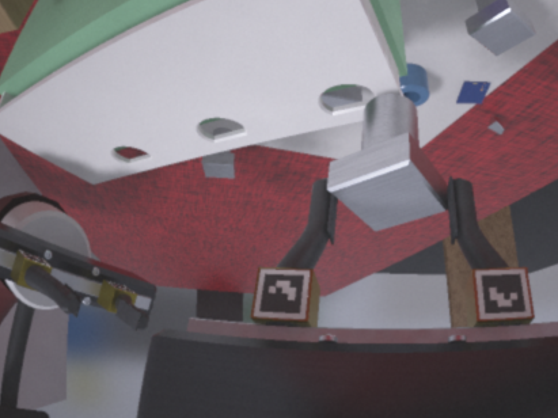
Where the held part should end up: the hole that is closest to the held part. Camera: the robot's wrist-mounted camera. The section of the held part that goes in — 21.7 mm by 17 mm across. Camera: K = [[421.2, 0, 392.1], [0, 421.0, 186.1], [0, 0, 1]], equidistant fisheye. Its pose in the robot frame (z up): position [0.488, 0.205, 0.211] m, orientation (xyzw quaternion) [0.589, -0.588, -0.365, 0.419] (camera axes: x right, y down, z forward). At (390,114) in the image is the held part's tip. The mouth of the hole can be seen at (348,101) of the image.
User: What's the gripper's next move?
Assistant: Tilt the held part's rear end 3.8° right and 14.2° away from the camera, pivoting on its leading end. Roll it 14.3° clockwise, as seen from its rear end. Move the held part 16.7 mm left and 2.5 mm toward the camera. Then slide it straight in.
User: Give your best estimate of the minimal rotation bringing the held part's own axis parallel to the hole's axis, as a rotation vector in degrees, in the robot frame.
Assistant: [4, -14, 0]
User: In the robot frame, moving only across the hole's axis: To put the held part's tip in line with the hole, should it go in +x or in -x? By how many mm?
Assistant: 2.2 mm +x
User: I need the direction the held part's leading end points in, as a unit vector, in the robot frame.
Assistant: [-0.24, -0.07, -0.97]
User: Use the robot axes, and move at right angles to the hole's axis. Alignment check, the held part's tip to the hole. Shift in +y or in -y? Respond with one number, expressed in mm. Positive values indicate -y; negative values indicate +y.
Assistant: -16.8
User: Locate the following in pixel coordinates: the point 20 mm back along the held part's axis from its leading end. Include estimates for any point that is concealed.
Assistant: (390,151)
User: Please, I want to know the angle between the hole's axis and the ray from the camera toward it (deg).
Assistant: 55.7
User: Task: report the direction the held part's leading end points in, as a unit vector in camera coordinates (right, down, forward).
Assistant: [0.00, -0.80, 0.60]
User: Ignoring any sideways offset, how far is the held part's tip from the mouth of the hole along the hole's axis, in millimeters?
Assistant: 5.3 mm
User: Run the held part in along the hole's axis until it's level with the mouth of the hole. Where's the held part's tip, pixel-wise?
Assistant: (389,103)
